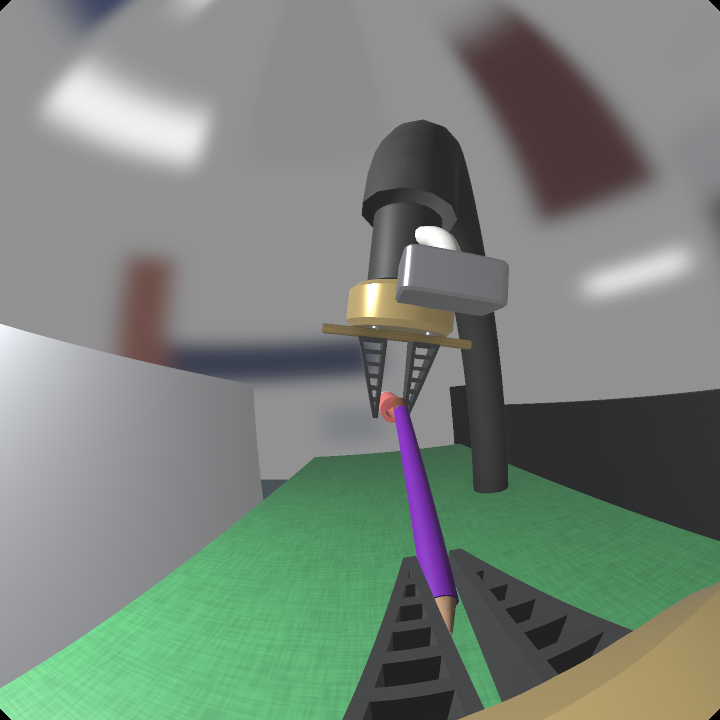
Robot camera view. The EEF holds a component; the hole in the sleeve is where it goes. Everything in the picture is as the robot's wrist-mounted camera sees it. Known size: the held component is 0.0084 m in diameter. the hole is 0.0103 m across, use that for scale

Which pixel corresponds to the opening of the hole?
[393, 410]

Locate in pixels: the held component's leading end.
[399, 403]

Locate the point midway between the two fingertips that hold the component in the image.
[432, 561]

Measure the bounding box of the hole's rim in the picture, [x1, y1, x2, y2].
[385, 401, 401, 418]

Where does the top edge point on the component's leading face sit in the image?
[399, 398]

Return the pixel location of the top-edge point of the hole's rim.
[393, 401]

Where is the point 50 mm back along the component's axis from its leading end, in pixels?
[407, 441]

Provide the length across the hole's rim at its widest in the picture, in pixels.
16 px

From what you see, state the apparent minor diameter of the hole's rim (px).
16 px

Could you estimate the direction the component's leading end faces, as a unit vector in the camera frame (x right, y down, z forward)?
[0.04, -0.22, 0.97]

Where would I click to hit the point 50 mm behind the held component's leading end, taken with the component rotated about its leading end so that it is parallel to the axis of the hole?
[415, 416]

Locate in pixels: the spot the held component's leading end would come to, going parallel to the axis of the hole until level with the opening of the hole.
[397, 402]

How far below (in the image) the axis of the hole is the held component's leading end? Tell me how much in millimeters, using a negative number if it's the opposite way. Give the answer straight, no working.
-5

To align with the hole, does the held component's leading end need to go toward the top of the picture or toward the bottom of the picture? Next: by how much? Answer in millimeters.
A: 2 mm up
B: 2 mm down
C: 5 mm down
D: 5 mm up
C

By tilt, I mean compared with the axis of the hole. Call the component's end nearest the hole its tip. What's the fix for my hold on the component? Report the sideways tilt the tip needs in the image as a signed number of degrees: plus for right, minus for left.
-4°

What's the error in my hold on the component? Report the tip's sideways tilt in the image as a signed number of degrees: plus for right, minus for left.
4°

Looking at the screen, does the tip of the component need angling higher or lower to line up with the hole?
Lower

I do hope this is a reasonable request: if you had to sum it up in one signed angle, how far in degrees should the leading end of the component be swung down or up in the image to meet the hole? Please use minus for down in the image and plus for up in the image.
-14°

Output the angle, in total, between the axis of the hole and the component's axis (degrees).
14 degrees
